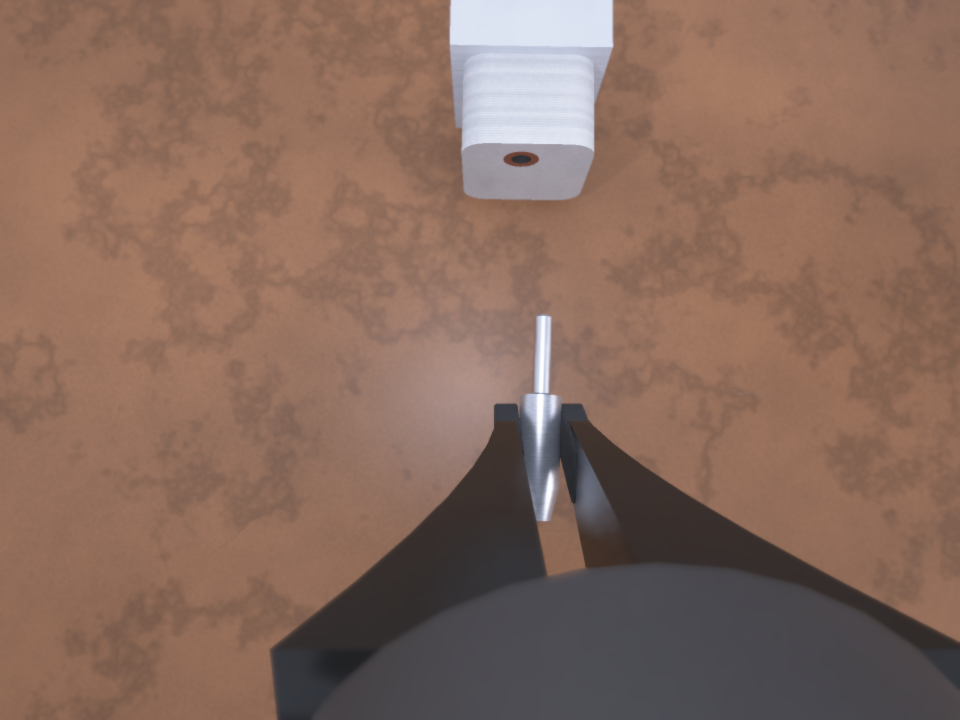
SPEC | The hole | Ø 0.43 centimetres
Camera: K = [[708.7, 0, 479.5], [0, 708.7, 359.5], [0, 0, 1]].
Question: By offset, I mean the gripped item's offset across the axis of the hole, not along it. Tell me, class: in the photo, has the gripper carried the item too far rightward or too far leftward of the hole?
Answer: It has carried it too far rightward.
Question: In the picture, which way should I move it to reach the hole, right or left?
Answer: left
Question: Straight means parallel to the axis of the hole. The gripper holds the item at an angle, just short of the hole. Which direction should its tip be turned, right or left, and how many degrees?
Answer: Left, 1.7 degrees
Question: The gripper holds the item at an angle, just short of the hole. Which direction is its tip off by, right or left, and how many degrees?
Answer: Right, 1.7 degrees
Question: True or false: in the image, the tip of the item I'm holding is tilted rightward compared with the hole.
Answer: True
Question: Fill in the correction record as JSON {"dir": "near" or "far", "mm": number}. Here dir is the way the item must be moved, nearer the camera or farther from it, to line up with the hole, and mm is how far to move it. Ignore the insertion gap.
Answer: {"dir": "near", "mm": 8.6}
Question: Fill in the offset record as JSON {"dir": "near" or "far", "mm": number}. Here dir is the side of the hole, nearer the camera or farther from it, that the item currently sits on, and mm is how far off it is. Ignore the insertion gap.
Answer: {"dir": "far", "mm": 8.6}
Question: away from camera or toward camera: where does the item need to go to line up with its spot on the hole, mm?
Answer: toward camera, 8.6 mm
